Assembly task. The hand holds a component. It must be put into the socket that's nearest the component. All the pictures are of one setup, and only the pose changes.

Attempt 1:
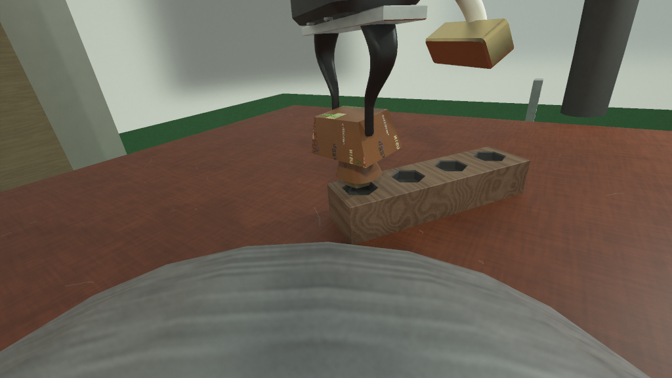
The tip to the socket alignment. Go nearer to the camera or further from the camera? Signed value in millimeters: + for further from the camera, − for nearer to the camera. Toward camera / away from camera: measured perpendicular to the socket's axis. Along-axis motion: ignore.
-3.2
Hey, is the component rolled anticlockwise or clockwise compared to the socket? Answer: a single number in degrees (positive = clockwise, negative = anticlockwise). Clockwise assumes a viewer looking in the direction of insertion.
-21
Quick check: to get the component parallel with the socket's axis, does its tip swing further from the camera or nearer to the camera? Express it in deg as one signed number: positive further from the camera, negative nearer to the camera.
-2
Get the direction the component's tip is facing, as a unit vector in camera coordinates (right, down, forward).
[0.16, 0.87, 0.46]

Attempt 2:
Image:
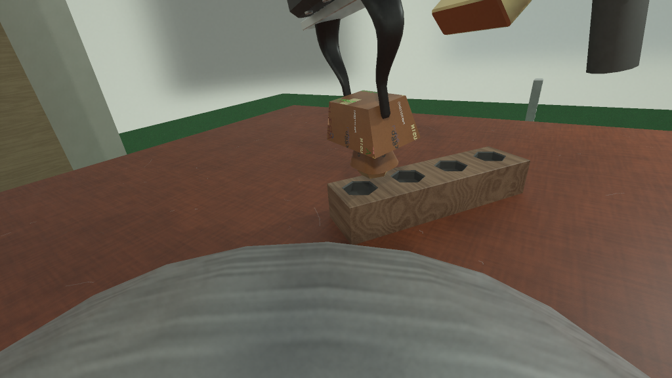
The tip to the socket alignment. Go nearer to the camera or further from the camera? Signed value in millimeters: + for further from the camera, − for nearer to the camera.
2.6
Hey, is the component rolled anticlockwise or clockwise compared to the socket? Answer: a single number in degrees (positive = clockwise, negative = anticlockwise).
-11
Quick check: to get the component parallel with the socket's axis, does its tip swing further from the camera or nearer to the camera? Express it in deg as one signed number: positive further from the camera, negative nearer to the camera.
-4
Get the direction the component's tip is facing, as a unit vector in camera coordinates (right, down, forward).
[0.18, 0.85, 0.49]

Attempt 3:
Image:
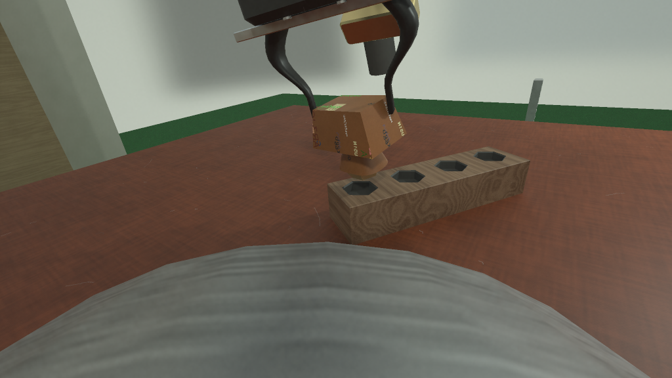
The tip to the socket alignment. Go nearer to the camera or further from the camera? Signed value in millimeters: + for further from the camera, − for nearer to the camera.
0.2
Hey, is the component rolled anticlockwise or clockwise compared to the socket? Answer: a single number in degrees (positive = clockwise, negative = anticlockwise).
-23
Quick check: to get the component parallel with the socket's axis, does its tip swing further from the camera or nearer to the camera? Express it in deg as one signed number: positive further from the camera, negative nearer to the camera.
-5
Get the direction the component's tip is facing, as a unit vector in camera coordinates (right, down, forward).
[0.24, 0.83, 0.50]

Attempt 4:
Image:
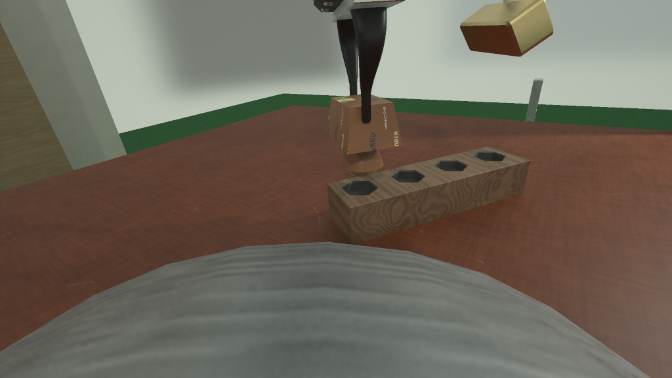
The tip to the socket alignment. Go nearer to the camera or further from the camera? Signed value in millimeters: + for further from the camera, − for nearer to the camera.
-5.8
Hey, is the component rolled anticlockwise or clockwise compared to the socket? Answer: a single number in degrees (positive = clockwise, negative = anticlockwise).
6
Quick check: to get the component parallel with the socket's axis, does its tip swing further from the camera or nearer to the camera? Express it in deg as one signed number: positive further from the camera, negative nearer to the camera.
0
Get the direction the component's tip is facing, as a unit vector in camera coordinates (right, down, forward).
[0.07, 0.89, 0.44]
